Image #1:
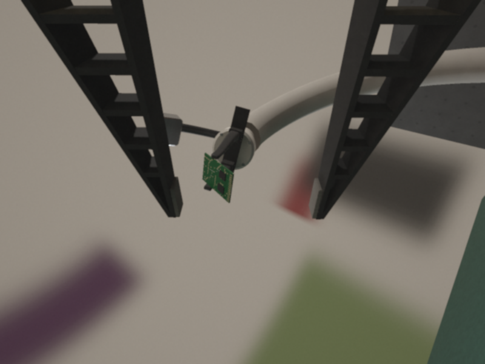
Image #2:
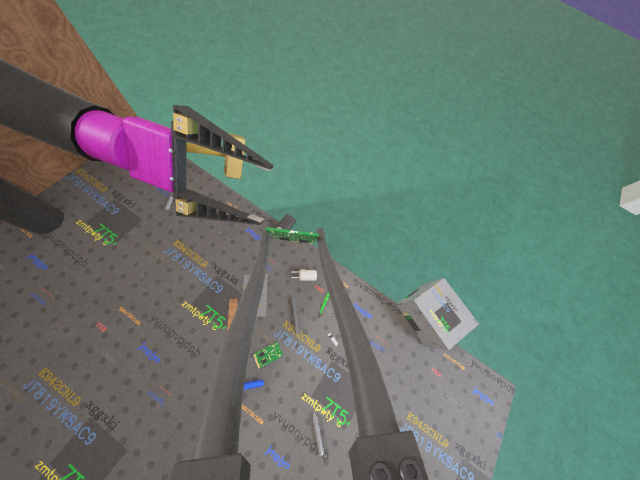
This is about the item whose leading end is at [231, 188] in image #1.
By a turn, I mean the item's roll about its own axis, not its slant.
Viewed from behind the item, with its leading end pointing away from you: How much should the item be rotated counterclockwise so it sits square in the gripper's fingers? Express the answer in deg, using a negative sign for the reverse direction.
9.1

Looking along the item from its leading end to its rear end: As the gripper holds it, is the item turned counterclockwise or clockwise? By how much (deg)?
9.1° counterclockwise

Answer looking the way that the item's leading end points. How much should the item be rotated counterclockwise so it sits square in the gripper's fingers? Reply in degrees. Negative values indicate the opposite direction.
9.1

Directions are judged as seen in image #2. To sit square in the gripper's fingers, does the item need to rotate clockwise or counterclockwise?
counterclockwise
